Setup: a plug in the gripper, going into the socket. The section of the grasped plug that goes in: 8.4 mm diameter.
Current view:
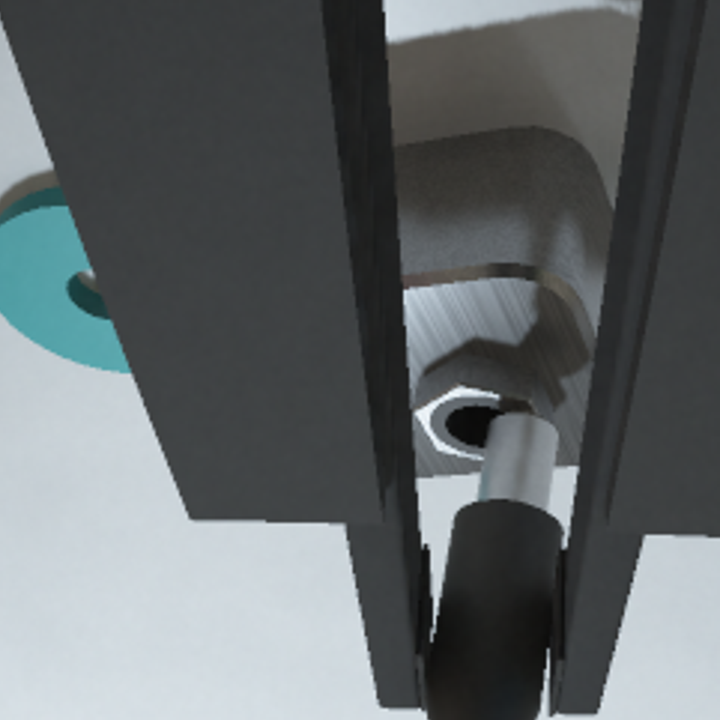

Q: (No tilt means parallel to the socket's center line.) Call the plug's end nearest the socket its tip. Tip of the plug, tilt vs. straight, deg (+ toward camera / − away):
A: 3.1°

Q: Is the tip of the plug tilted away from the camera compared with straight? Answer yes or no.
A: no

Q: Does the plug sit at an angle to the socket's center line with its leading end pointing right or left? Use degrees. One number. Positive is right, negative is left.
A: 1.1

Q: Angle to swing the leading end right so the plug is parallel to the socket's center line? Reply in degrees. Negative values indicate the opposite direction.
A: -1.1

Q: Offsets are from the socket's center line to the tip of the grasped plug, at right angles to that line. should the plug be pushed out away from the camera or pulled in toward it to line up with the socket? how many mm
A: pushed out away from the camera, 4 mm

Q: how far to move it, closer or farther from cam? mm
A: farther, 4 mm
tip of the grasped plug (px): (524, 423)
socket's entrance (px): (481, 426)
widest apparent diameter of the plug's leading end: 49 px
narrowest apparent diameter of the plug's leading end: 26 px
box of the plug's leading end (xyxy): [500, 410, 549, 437]
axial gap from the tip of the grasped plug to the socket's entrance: 1 mm
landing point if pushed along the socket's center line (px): (525, 414)
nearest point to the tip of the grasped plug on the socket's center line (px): (480, 436)
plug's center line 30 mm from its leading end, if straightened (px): (495, 651)
